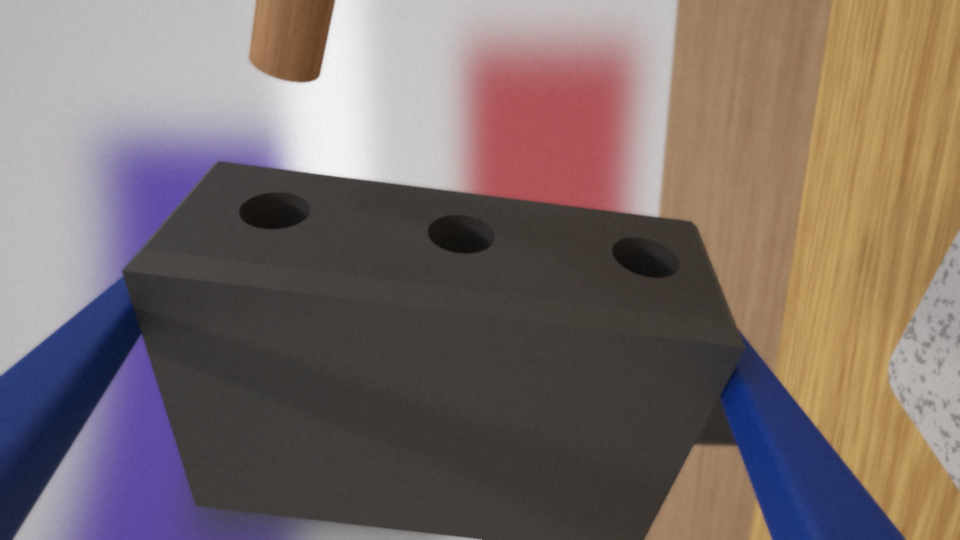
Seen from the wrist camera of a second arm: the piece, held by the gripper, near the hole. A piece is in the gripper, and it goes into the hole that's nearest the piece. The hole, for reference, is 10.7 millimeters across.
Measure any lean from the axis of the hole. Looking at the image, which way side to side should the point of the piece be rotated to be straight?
Right

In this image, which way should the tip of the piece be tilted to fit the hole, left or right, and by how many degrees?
Right, 13 degrees

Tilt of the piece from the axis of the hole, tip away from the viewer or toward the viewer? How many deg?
away, 5°

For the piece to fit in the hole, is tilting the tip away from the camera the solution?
No

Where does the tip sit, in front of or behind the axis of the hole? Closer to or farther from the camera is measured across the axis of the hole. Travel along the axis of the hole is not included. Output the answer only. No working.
behind
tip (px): [285, 64]
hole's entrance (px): [275, 210]
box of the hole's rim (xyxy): [239, 192, 310, 229]
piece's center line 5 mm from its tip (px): [290, 32]
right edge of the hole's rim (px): [310, 207]
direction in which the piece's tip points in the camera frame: [-0.34, 0.72, 0.60]
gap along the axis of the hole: 19.6 mm
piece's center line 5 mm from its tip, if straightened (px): [282, 30]
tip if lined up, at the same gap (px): [261, 88]
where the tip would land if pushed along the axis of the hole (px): [295, 179]
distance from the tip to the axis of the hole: 9.7 mm
